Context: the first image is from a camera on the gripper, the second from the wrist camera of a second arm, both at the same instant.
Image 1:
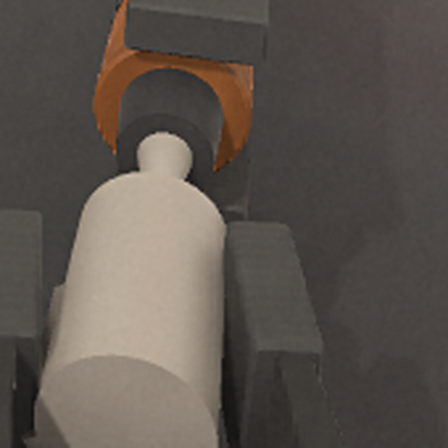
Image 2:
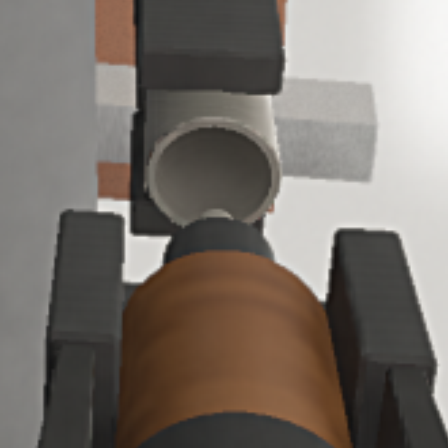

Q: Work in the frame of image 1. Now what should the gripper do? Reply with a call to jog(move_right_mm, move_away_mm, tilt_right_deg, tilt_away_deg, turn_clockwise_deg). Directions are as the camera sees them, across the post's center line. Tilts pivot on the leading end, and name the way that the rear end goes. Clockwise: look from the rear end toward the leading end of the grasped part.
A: jog(0.0, 0.1, 0, 0, 0)
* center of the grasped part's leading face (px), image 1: [153, 234]
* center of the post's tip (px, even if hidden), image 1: [159, 189]
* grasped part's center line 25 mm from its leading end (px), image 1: [127, 405]
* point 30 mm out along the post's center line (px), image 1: [132, 377]
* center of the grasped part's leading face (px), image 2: [213, 177]
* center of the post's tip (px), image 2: [215, 224]
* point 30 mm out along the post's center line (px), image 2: [205, 82]
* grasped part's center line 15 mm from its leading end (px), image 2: [208, 107]
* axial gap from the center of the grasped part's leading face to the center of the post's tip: 8.7 mm
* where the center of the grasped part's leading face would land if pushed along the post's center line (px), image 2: [216, 224]
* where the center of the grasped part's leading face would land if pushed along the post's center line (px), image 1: [160, 188]
